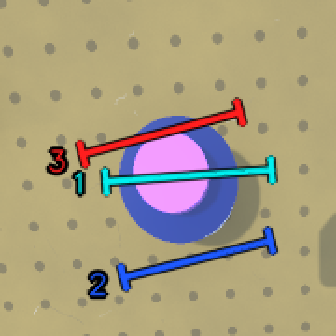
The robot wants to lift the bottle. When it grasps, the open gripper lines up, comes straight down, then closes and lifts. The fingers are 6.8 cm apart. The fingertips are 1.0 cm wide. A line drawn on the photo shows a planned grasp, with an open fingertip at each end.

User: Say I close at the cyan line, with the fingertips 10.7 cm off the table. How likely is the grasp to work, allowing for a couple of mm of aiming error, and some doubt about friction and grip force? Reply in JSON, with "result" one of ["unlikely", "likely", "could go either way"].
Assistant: {"result": "likely"}
